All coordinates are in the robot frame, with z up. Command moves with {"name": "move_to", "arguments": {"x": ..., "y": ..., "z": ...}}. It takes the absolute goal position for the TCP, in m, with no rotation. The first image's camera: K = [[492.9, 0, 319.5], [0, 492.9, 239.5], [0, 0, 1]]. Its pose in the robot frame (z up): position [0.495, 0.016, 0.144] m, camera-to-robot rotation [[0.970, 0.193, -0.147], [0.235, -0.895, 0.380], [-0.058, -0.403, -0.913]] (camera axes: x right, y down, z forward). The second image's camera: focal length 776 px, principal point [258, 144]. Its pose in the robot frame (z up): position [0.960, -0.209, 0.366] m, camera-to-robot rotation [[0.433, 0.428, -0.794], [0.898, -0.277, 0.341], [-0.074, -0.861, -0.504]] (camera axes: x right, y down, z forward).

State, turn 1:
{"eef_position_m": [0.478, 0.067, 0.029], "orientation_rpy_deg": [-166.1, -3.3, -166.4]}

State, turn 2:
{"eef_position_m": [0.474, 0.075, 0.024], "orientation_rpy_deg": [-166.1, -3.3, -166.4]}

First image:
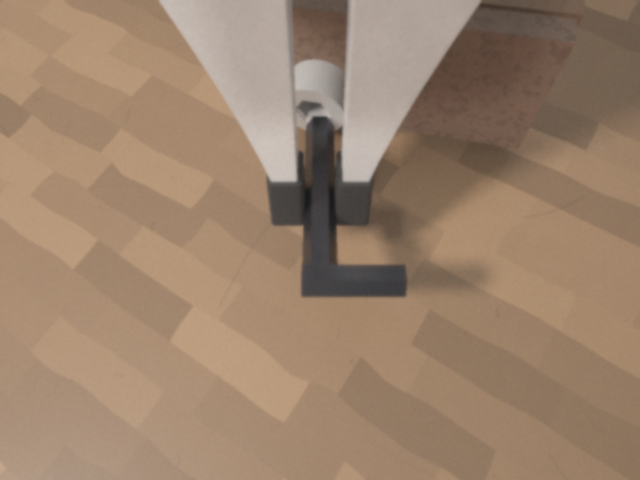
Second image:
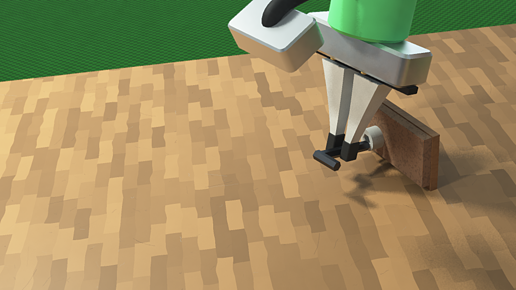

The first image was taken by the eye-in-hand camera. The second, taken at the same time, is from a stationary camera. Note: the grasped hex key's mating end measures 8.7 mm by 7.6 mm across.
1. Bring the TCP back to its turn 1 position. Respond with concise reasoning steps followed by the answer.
Now at [0.474, 0.075, 0.024]
Move by [0.004, -0.008, 0.005]
x: 0.474 + 0.004 = 0.478
y: 0.075 - 0.008 = 0.067
z: 0.024 + 0.005 = 0.029
Final answer: {"name": "move_to", "arguments": {"x": 0.478, "y": 0.067, "z": 0.029}}

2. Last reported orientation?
[-166.1, -3.3, -166.4]

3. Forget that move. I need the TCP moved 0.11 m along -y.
{"name": "move_to", "arguments": {"x": 0.474, "y": -0.035, "z": 0.024}}
